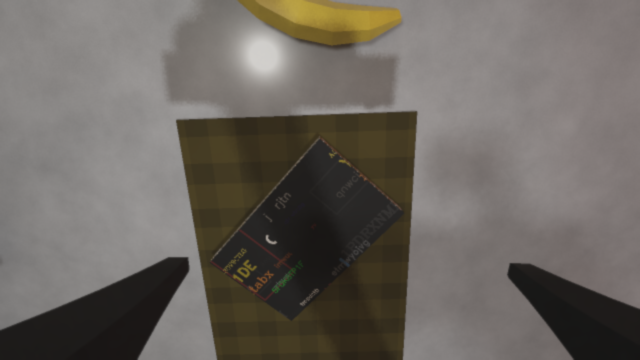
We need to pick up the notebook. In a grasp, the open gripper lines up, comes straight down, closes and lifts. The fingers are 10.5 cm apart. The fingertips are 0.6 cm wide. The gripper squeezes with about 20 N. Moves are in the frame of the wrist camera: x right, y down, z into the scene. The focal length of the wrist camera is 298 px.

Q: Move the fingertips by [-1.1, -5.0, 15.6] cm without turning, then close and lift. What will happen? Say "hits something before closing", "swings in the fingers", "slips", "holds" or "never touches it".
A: slips

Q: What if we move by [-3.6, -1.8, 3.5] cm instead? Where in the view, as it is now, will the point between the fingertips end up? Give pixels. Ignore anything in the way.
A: [261, 201]

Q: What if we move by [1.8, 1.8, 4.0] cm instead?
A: [378, 280]

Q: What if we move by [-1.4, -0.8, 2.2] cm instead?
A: [307, 229]

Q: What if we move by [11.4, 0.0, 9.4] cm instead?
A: [512, 223]
